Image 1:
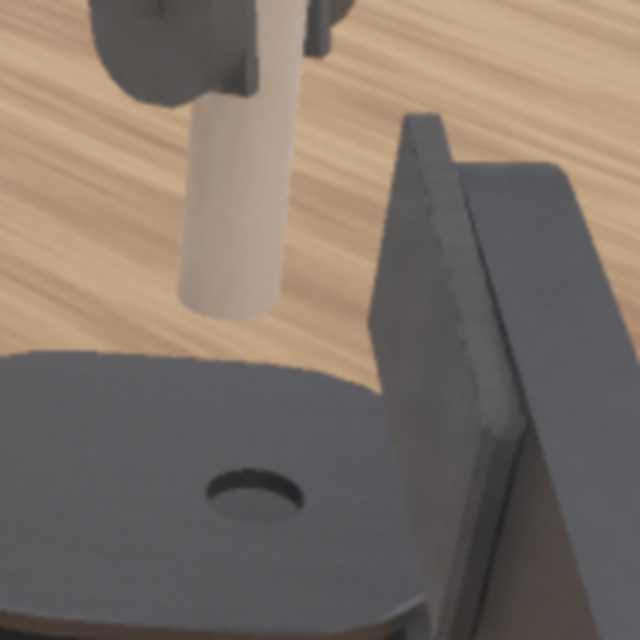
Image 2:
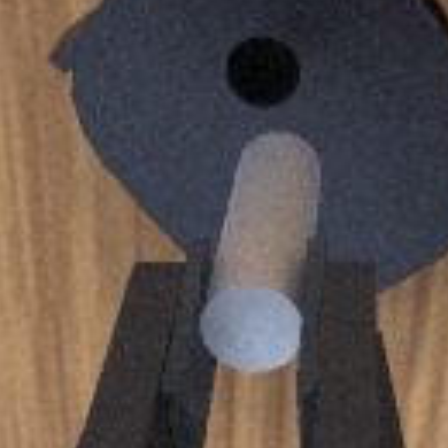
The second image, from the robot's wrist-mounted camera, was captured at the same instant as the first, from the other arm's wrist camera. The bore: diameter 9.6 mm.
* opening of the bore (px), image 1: [255, 496]
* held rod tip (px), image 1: [227, 295]
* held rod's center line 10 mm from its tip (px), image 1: [235, 198]
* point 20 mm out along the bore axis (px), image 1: [271, 318]
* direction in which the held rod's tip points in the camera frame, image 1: [-0.01, 0.86, 0.51]
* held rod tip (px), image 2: [280, 170]
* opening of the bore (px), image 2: [262, 72]
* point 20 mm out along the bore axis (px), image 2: [247, 137]
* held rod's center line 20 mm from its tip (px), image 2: [264, 260]
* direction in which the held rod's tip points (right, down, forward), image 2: [0.01, -0.57, 0.82]
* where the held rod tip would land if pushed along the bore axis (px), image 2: [292, 92]
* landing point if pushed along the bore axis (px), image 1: [210, 501]

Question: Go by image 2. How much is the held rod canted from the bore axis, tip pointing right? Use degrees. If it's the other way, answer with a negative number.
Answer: +0.3

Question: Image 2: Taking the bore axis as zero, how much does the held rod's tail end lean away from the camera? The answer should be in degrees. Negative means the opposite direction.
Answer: +0.1

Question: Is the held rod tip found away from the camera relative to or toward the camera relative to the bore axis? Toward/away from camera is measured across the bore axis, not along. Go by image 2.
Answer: away

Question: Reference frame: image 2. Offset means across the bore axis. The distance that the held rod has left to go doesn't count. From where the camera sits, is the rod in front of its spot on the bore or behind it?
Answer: behind
